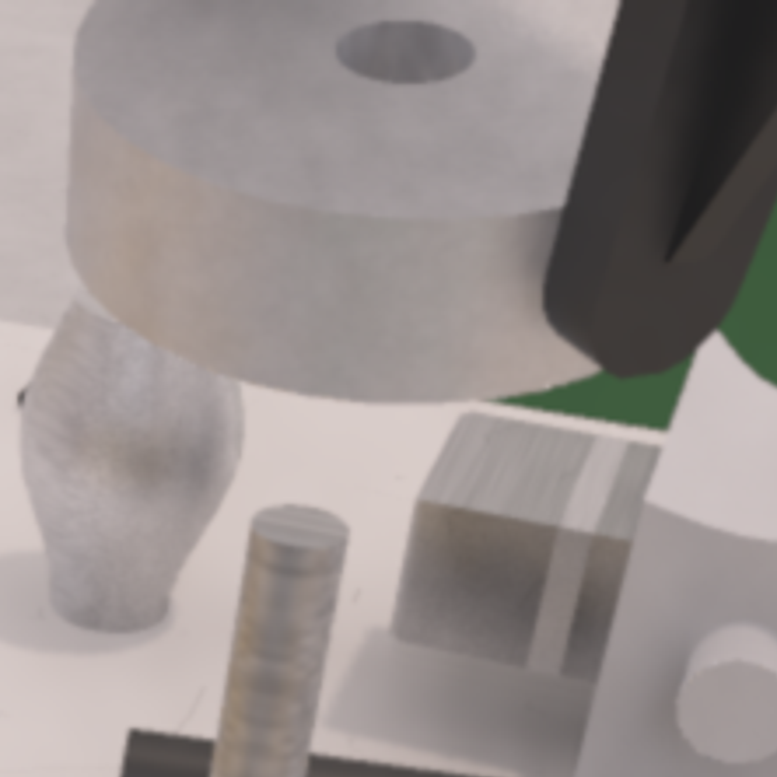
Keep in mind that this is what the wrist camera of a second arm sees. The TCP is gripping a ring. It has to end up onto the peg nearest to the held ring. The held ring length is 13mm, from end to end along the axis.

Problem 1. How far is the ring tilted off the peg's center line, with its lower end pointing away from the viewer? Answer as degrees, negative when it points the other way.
10

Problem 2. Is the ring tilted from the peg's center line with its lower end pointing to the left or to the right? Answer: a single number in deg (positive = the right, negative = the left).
2

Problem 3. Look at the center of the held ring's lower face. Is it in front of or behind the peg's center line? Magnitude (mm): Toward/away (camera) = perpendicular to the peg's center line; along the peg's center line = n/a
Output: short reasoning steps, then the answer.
Lower end at (380, 233), peg at (300, 526)
Gap along the axis ≈ 29.5 mm
Pushed straight on, it lands at (314, 608)
Its miss has a component of 79.6 px toward the viewer
Scale that way ≈ 5.62 px/mm
Offset = 79.6 / 5.62 = 14.2 mm
Final answer: in front, 14.2 mm
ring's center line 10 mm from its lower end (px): (398, 99)
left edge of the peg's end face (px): (251, 519)
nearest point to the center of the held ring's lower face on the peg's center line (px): (361, 165)
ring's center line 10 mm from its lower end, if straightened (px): (406, 90)
